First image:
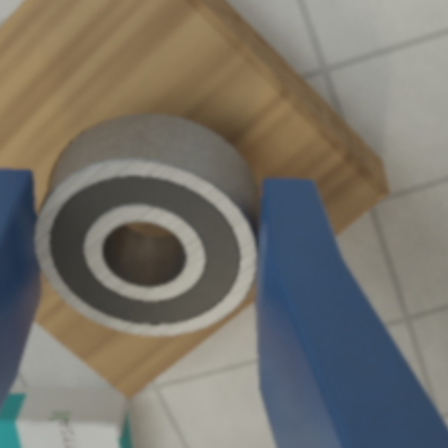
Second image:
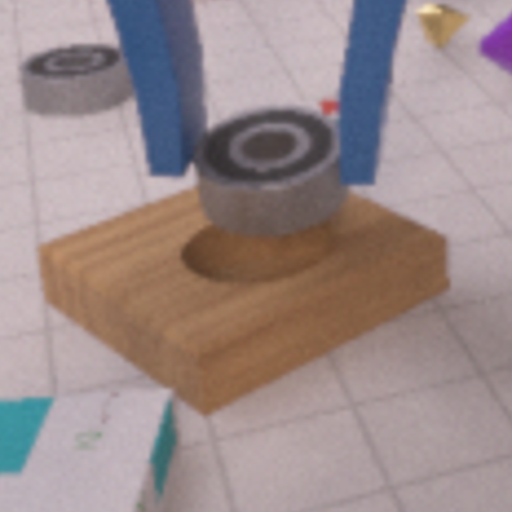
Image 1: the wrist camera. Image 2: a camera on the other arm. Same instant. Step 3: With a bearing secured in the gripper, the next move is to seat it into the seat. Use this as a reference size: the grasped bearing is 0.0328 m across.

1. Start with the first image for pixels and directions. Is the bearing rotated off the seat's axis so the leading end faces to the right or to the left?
Left
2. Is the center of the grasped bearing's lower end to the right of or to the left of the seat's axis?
Right
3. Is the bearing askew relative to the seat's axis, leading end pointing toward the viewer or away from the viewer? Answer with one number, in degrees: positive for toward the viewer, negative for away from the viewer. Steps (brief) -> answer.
Leading end at x=154, y=205
10 mm back along its center line: x=146, y=245
If it were straight, that would be at x=145, y=235
The difference has a component of 9.9 px away from the viewer
At about 5.98 px/mm, that's 9.9 / 5.98 = 1.7 mm
Its rear end leans asin(1.7 / 10) = 10° that way, so its leading end points toward the viewer
=> 10
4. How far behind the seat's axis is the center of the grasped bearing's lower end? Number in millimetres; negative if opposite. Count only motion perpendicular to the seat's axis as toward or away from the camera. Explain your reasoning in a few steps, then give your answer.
The first image: leading end at x=154, y=205, seat at x=143, y=209
The second image: leading end at x=275, y=190, seat at x=260, y=244
Let g be the gap along the axis, d the offset away from the first image's camera, and s the offset to the right in the first image
s ≈ 1.4 mm
In the first image it looks -1.1 mm out along the axis: 0.47 g + 0.88 d - 0.01 s = -1.1
In the second image it looks 11.5 mm out along the axis: 0.89 g - 0.41 d - 0.22 s = 11.5
Solving: g = 10.2 mm, d = -6.7 mm
=> -6.7
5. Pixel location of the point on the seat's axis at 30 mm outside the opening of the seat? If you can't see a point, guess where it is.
x=114, y=306
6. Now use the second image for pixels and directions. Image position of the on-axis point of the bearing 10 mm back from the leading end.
x=270, y=153
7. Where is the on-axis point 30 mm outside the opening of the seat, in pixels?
x=248, y=119
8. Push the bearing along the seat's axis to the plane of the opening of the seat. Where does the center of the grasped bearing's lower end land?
x=279, y=231
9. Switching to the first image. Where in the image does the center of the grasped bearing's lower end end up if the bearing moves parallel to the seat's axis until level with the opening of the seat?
x=162, y=177
